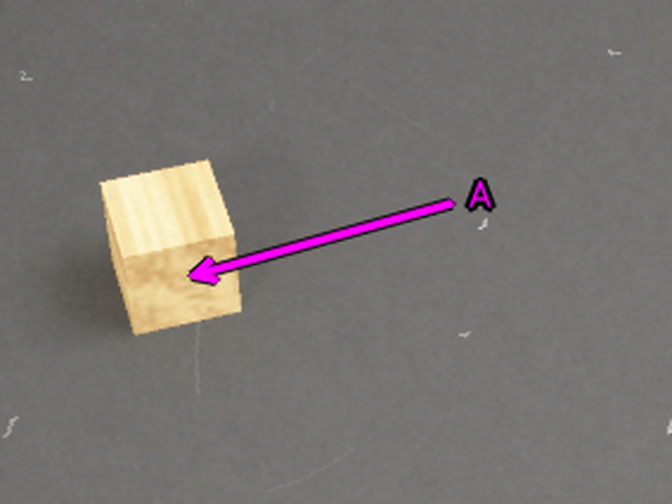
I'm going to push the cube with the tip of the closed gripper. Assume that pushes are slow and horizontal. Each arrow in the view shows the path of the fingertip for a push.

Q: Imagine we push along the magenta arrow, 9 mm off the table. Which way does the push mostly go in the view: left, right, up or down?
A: left

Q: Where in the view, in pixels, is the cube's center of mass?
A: (171, 247)

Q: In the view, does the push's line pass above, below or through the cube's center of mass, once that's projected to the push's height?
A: Below it

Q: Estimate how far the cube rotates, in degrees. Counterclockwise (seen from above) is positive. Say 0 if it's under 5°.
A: -41
